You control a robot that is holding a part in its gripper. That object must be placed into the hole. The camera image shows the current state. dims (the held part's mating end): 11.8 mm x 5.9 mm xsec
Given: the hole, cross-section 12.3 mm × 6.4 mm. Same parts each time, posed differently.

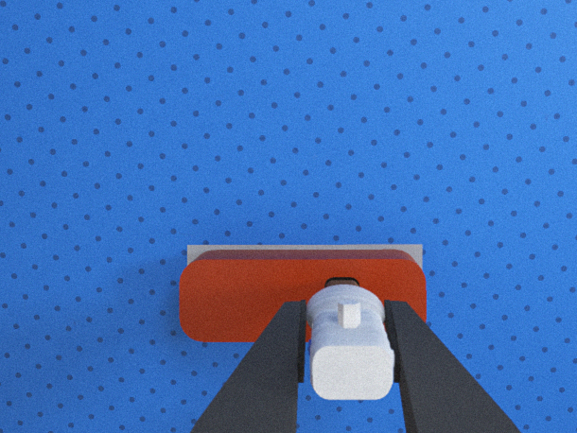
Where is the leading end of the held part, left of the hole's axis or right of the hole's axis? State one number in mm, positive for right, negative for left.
0

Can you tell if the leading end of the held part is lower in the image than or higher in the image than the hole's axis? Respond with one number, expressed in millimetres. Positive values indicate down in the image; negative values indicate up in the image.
0

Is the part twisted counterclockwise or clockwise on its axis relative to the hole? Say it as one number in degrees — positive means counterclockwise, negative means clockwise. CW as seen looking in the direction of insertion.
0

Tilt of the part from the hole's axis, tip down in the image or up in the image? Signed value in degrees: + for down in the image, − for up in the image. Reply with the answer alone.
0

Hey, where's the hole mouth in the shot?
(342, 286)

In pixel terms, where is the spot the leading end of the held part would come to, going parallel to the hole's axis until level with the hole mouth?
(341, 286)

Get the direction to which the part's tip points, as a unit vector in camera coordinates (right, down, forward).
[0.02, 0.01, 1.00]

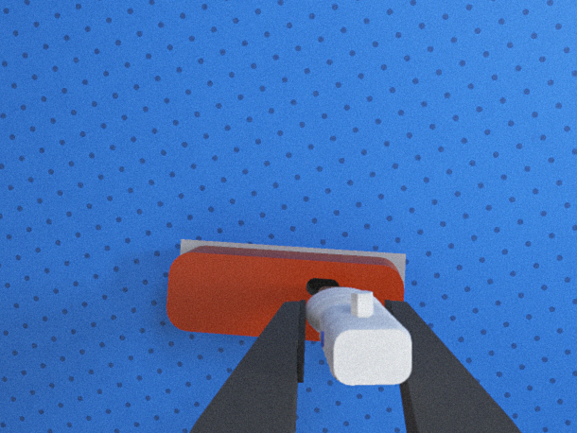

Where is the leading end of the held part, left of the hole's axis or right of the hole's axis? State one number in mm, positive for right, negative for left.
+4

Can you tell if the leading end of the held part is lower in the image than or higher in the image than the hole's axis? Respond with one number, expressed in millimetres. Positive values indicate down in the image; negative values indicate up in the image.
0

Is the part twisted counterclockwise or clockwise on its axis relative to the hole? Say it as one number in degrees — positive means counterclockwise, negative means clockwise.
+3

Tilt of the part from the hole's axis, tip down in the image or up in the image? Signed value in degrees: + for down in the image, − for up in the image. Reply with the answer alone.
+2

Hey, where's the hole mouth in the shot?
(322, 287)

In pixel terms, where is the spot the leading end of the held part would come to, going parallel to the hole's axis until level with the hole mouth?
(334, 288)

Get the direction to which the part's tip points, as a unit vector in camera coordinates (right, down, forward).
[-0.08, 0.09, 0.99]

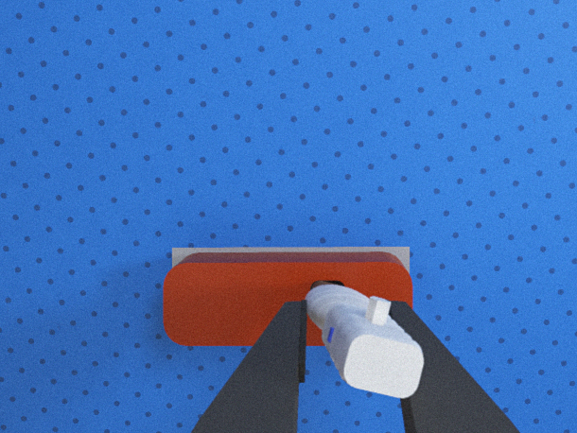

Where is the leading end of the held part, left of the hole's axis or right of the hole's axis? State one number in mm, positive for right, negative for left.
0

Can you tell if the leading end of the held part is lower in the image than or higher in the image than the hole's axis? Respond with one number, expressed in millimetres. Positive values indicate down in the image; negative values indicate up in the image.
0

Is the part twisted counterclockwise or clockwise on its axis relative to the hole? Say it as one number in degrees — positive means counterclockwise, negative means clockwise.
-16

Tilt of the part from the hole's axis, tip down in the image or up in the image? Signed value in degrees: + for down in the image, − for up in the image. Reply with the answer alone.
+2

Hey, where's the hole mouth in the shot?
(327, 289)

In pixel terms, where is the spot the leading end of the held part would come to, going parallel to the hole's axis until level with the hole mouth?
(327, 290)

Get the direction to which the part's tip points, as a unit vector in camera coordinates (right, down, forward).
[-0.14, 0.04, 0.99]

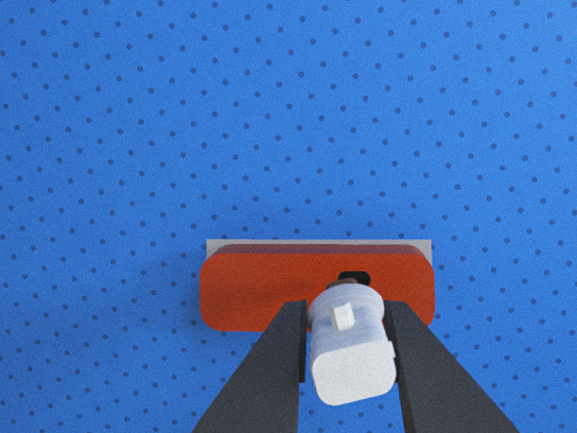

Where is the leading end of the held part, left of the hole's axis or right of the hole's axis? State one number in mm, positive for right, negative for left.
-5

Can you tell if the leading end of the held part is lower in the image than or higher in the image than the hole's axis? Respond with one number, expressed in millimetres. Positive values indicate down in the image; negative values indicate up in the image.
0

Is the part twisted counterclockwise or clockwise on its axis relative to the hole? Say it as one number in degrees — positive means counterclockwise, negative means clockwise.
+13

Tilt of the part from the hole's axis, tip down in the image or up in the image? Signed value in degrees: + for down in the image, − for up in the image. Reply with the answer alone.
+1

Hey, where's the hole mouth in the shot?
(354, 279)

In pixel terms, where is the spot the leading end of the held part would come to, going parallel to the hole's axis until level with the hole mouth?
(341, 278)

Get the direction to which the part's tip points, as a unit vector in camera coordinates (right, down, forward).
[0.01, 0.01, 1.00]

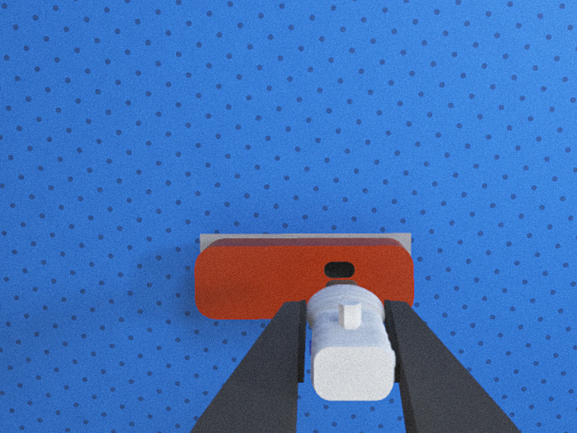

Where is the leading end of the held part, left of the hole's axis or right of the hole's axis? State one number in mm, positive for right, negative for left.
0

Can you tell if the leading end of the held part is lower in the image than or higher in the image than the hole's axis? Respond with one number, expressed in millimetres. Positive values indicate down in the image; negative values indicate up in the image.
0

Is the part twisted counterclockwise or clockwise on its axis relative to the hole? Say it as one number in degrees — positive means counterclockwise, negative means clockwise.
0

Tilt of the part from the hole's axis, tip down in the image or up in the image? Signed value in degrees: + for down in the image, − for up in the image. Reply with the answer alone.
0

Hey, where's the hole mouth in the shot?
(339, 269)

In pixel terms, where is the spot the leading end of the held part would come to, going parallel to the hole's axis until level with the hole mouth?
(339, 269)

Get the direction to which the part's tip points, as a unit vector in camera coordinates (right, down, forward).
[0.01, 0.01, 1.00]

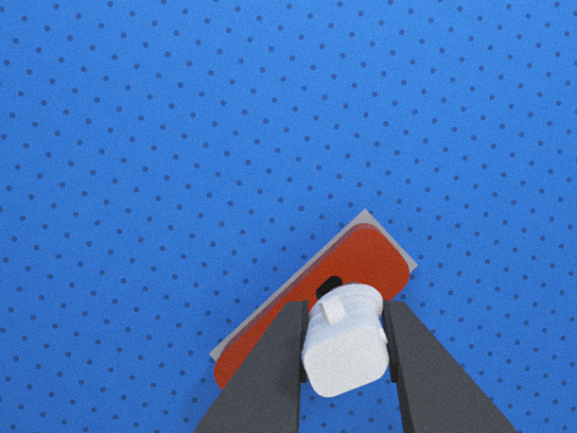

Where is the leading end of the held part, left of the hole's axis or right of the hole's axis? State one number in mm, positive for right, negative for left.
+6

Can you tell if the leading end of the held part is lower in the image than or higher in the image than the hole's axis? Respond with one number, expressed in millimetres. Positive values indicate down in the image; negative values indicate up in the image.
-5

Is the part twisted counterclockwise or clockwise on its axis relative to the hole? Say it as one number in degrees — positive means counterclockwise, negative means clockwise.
-21

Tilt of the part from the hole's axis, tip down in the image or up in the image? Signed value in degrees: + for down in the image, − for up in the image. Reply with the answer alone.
+2

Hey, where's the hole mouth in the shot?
(329, 288)

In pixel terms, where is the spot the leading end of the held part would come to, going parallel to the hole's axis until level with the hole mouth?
(343, 277)

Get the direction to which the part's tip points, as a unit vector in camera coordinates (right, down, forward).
[0.05, 0.06, 1.00]

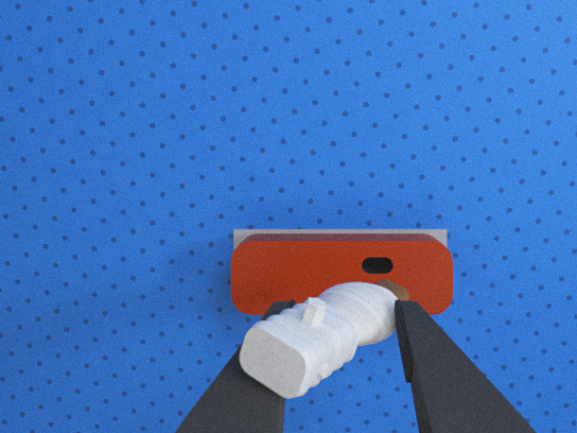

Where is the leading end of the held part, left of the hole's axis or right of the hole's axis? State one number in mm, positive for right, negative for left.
+3

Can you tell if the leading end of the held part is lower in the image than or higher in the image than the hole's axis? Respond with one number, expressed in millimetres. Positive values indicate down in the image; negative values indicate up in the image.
+3

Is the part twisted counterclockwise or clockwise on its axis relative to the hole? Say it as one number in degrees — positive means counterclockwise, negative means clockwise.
-20

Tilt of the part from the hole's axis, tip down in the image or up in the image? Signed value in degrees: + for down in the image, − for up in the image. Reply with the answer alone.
0

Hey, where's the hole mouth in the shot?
(377, 265)

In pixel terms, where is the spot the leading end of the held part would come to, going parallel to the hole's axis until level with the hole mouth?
(384, 272)

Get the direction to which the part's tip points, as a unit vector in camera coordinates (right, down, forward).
[0.48, 0.02, 0.88]
